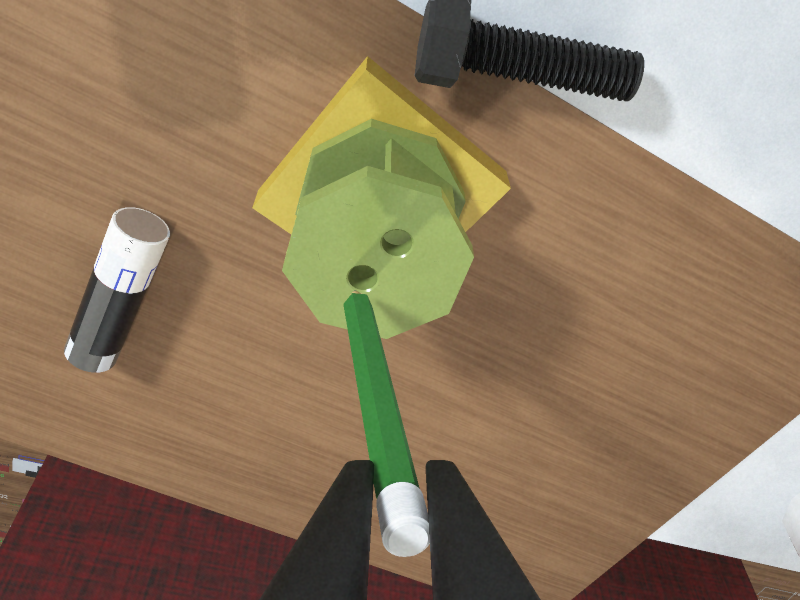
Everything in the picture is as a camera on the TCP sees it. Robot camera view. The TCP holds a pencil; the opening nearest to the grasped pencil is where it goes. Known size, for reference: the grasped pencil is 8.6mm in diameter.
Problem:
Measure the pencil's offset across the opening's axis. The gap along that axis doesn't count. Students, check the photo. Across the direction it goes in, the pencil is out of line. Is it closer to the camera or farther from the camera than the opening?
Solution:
Farther
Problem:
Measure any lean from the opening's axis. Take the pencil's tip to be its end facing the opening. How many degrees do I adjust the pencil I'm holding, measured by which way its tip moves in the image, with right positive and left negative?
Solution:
6°
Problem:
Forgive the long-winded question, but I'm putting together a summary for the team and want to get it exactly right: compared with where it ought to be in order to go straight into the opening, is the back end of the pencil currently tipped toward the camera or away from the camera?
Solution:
Toward
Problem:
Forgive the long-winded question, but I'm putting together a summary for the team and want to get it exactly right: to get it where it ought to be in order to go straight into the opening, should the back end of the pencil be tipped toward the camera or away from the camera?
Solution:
Away
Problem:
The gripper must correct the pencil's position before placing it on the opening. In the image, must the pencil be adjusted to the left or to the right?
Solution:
To the right
